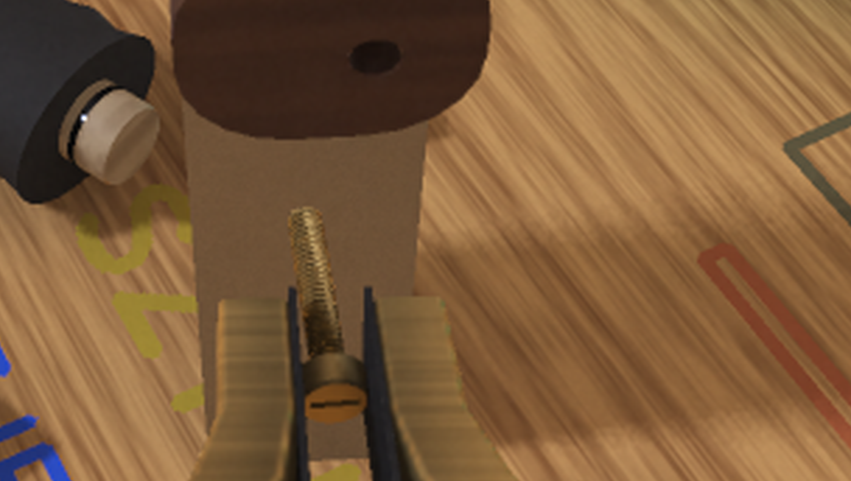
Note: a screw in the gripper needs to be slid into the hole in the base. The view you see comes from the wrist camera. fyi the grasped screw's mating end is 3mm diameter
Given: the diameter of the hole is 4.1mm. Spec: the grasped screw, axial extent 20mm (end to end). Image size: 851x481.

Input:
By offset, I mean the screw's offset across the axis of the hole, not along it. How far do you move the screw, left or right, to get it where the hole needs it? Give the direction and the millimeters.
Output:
7.1 mm right
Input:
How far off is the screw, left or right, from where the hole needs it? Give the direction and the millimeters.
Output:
7.1 mm left
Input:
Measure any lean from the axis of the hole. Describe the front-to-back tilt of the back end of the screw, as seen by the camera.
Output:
Leaning toward the camera
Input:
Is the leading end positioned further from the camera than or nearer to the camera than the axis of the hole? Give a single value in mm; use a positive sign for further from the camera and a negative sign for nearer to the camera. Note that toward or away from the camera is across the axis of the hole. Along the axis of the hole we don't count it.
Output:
16.7
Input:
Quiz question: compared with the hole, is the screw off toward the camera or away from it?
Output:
Away from it
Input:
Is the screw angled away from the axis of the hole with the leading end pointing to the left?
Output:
yes
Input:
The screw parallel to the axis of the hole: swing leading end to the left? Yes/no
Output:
no
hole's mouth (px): (375, 59)
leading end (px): (304, 217)
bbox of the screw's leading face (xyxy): [287, 205, 321, 229]
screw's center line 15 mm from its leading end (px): (326, 356)
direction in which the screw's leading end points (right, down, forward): [-0.08, -0.74, 0.67]
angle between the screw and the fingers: 22.2°
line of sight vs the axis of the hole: 49.2°
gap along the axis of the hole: 2.4 mm
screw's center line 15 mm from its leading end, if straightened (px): (317, 366)
